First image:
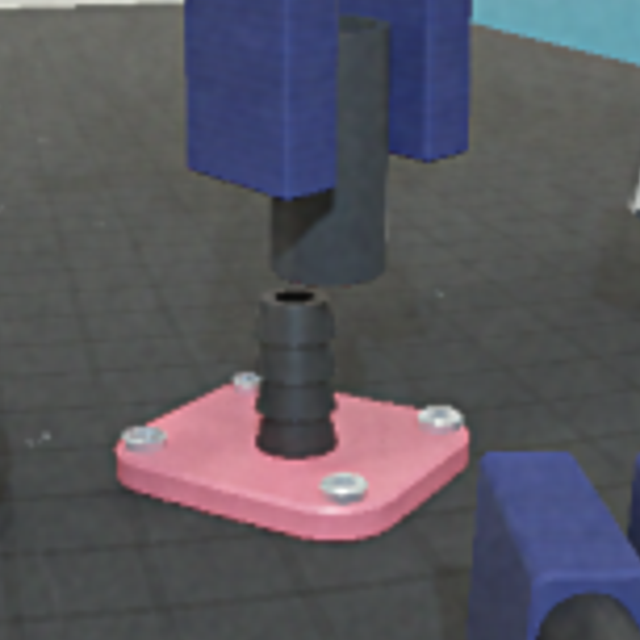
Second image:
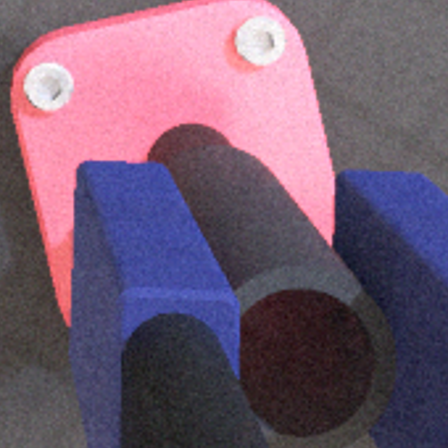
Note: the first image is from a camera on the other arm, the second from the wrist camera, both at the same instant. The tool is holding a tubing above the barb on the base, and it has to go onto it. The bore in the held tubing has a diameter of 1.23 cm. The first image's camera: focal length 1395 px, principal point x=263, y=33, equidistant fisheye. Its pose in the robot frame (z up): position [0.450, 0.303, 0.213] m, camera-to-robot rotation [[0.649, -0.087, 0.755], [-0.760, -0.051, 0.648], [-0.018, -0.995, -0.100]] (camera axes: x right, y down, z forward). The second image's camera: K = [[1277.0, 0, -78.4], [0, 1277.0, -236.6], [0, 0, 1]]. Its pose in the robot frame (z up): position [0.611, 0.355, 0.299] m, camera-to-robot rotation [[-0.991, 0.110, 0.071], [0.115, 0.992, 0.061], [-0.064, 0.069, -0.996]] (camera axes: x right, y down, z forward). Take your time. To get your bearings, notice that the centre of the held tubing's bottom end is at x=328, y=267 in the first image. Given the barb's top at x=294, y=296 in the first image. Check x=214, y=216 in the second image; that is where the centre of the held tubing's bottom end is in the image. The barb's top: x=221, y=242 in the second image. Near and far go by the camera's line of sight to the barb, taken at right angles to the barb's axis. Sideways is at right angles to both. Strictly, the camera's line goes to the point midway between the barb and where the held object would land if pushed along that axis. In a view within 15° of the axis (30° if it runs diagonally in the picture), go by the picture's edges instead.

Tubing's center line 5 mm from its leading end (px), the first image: x=328, y=232
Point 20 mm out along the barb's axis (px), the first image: x=292, y=155
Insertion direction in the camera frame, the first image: [0.02, 0.99, 0.10]
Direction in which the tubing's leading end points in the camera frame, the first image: [0.01, 0.98, 0.18]
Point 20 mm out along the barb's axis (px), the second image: x=255, y=333
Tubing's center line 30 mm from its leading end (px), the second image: x=288, y=343
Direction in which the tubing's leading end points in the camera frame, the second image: [0.02, -0.01, 1.00]
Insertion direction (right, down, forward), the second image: [0.06, -0.07, 1.00]
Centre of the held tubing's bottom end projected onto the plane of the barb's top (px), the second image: x=207, y=198
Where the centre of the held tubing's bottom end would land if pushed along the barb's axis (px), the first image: x=328, y=301

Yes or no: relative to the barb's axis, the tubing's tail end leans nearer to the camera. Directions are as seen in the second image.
Yes

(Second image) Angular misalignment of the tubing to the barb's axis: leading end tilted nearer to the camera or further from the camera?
Further

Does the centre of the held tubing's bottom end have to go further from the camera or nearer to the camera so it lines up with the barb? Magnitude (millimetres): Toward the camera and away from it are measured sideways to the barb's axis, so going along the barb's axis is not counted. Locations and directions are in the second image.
Further, 5 mm

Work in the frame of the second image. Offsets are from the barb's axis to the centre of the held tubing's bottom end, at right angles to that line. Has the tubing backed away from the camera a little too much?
No

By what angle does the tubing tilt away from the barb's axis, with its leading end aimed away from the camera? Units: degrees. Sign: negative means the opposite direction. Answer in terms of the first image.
4

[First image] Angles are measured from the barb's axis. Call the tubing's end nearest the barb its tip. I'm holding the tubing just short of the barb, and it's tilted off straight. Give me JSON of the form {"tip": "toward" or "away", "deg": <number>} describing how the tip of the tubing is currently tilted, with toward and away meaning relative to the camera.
{"tip": "away", "deg": 4}
